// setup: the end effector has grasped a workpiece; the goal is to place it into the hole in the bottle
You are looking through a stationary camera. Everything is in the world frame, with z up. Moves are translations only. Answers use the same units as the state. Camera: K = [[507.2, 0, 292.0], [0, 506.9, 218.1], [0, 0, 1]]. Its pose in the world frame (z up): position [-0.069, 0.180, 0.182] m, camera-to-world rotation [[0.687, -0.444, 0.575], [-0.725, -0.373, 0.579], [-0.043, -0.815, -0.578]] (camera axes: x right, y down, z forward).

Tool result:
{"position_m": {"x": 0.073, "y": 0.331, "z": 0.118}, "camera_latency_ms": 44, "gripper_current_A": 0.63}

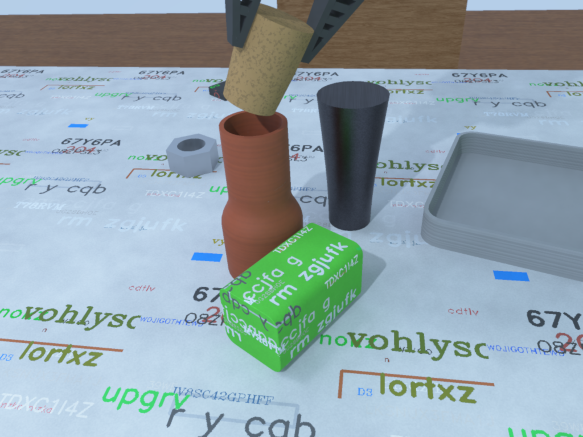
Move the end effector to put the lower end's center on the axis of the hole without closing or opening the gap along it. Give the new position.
{"x": 0.079, "y": 0.337, "z": 0.118}
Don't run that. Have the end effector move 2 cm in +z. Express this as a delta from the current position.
{"x": 0.000, "y": 0.000, "z": 0.020}
